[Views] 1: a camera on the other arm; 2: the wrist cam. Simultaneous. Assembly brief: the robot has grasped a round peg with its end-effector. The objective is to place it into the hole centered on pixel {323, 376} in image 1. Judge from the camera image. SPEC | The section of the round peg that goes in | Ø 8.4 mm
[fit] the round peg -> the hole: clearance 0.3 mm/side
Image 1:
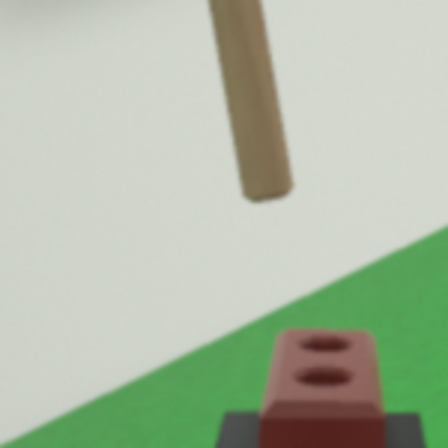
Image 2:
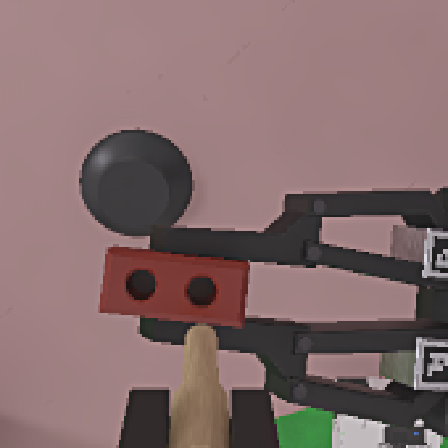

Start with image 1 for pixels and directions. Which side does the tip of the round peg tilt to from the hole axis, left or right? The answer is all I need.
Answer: Right

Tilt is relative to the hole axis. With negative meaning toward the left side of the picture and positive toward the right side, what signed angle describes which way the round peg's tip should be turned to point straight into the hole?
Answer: -12°

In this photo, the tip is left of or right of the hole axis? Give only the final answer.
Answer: Left

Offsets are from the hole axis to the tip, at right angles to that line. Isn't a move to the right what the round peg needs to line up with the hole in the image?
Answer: Yes
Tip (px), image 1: (269, 198)
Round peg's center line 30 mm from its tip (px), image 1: (237, 15)
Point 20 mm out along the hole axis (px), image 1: (328, 254)
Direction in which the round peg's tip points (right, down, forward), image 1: [0.16, 0.99, 0.05]
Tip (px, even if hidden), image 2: (201, 338)
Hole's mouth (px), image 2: (202, 291)
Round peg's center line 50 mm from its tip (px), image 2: (199, 419)
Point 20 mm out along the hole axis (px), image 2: (203, 297)
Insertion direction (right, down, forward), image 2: [-0.09, 0.14, 0.99]
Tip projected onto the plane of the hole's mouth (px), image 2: (199, 325)
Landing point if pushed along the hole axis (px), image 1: (262, 375)

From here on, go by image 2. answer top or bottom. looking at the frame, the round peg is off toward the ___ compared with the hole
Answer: bottom

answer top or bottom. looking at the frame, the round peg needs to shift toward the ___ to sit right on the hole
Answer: top
